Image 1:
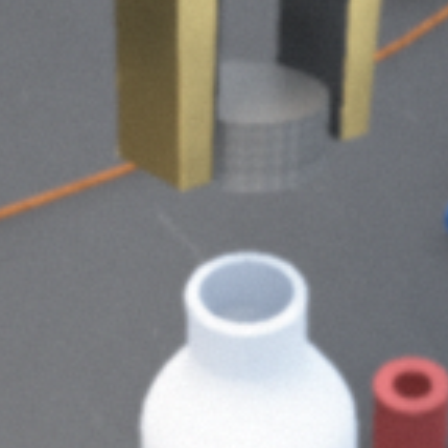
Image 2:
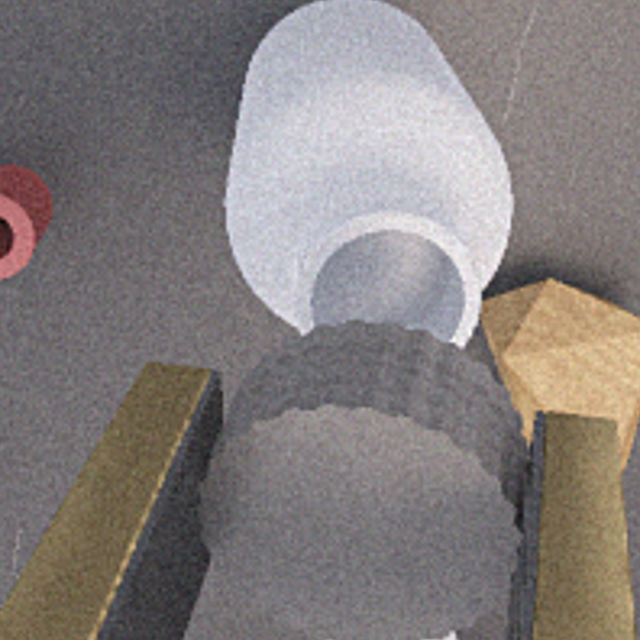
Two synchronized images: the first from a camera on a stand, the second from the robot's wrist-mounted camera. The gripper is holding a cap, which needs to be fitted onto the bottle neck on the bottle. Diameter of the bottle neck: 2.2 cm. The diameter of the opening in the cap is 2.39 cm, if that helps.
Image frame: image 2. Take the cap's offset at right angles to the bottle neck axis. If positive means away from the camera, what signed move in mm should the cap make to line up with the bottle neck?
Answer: -3.0 mm

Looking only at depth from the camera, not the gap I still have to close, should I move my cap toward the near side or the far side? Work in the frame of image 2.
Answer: Toward the near side.

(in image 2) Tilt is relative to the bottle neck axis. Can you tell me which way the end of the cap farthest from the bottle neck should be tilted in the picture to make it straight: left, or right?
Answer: Right

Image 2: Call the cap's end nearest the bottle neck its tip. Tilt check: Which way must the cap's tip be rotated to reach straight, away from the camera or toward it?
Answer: The tip must be rotated 7° away from the camera.

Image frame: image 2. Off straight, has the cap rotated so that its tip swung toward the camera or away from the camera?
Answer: Toward the camera
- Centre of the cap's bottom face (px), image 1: (243, 158)
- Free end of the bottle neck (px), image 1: (246, 291)
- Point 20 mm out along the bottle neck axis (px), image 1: (244, 208)
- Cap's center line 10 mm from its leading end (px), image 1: (245, 106)
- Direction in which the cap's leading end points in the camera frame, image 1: [-0.09, 0.91, 0.42]
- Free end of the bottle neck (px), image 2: (388, 302)
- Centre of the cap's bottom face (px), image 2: (377, 447)
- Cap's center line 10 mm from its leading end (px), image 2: (361, 516)
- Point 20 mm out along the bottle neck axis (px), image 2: (404, 379)
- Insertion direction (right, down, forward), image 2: [-0.11, -0.46, 0.88]
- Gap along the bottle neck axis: 27.4 mm
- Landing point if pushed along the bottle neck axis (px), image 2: (360, 330)
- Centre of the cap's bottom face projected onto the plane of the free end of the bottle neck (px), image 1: (246, 274)
